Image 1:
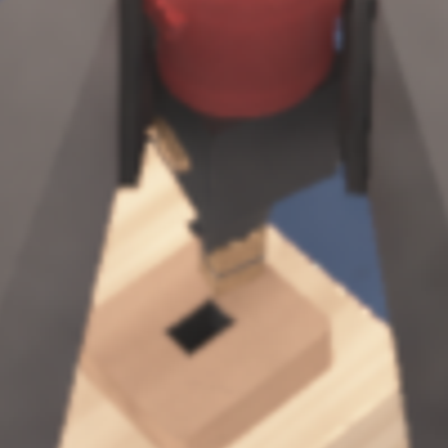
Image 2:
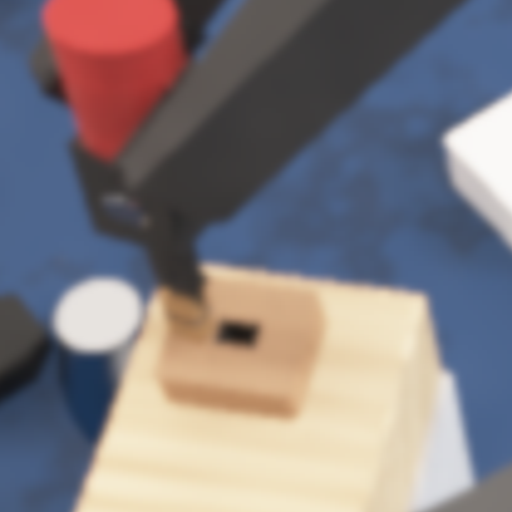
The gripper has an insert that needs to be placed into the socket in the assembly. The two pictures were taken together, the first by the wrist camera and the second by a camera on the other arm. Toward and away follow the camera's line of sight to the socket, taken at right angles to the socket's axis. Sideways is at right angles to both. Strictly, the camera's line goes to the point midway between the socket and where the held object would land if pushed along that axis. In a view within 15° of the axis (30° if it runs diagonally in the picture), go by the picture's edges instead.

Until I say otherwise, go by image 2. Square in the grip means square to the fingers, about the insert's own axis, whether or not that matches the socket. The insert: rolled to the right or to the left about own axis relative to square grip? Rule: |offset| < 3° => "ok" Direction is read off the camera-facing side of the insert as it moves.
Right
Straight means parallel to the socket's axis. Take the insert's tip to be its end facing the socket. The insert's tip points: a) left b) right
a
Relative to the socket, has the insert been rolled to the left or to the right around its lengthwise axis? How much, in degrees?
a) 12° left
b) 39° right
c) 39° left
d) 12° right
a
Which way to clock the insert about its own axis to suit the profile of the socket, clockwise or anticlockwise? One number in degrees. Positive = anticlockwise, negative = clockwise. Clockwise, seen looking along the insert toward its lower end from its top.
12
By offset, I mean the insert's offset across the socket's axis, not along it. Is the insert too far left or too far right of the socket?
left
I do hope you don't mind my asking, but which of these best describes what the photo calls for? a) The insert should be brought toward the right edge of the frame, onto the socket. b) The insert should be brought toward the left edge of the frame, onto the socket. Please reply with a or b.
a
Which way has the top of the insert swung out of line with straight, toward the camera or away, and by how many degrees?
Away from the camera, 8°
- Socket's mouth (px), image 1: [200, 327]
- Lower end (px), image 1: [231, 274]
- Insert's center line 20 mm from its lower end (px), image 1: [239, 156]
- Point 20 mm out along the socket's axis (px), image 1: [177, 189]
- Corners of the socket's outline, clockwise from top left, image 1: [165, 331], [209, 299], [234, 322], [190, 355]
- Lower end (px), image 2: [192, 331]
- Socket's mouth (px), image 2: [237, 333]
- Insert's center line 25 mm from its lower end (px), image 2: [155, 190]
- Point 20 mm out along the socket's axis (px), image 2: [203, 244]
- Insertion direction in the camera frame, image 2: [-0.02, 0.48, 0.88]
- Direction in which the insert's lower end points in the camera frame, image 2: [-0.04, 0.62, 0.79]
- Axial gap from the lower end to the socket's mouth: 1.6 mm
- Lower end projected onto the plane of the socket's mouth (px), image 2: [195, 338]
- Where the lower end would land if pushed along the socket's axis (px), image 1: [232, 284]
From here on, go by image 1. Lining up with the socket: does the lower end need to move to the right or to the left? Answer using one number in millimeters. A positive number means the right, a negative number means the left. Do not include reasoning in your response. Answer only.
-3.5
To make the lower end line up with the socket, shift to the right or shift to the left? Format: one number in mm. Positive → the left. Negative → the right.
3.5
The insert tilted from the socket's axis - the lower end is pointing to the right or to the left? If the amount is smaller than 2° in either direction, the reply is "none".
Left
